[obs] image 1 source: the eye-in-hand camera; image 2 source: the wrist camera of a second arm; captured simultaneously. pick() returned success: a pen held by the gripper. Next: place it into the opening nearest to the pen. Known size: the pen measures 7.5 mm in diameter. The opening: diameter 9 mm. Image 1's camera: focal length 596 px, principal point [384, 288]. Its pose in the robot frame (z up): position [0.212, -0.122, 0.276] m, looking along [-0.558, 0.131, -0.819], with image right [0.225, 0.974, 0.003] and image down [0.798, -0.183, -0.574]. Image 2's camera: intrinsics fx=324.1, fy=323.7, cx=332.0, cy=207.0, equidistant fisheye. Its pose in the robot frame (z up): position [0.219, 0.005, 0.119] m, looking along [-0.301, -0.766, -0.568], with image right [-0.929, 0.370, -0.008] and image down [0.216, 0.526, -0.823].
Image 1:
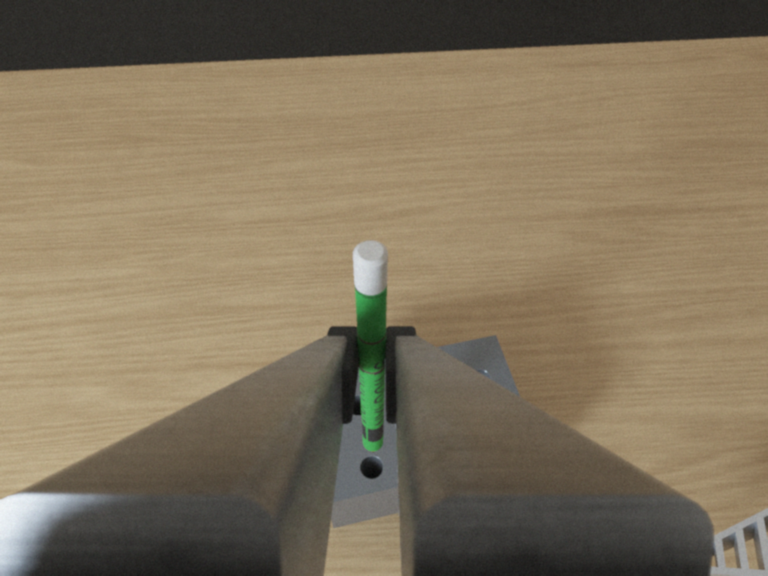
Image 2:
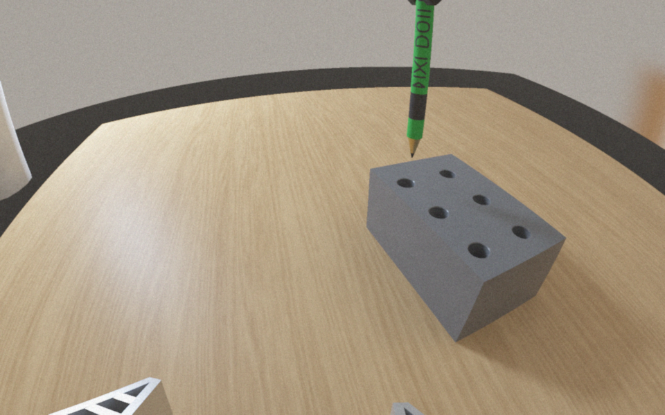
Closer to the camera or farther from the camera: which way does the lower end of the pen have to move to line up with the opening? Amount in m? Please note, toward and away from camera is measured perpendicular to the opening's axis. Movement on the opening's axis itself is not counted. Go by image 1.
closer, 0.001 m
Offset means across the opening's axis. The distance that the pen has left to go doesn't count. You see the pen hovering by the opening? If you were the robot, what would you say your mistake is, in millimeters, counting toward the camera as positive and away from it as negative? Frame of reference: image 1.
-1 mm
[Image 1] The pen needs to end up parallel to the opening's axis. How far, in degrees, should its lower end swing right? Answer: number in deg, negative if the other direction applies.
0
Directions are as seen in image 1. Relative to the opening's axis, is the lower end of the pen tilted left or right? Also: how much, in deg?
0 degrees
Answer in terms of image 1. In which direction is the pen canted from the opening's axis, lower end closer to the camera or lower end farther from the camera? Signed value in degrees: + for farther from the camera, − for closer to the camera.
0
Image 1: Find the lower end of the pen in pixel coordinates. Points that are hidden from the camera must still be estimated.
[373, 451]
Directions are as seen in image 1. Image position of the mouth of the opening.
[371, 467]
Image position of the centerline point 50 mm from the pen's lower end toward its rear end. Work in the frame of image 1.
[372, 396]
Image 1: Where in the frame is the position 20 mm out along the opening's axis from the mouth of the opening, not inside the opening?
[371, 449]
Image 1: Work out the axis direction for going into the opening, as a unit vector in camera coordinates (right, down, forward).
[0.00, 0.57, 0.82]
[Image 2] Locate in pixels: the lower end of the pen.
[412, 157]
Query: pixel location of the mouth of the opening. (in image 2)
[405, 182]
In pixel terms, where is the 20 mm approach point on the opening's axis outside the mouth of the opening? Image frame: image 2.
[410, 146]
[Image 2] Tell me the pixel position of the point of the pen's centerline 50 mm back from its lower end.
[422, 52]
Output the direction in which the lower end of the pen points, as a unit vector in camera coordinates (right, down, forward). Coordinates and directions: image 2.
[0.01, 0.82, 0.57]
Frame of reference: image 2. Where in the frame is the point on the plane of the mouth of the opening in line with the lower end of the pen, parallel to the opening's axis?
[408, 183]
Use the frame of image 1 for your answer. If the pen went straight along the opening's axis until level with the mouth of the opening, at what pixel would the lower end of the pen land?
[373, 464]
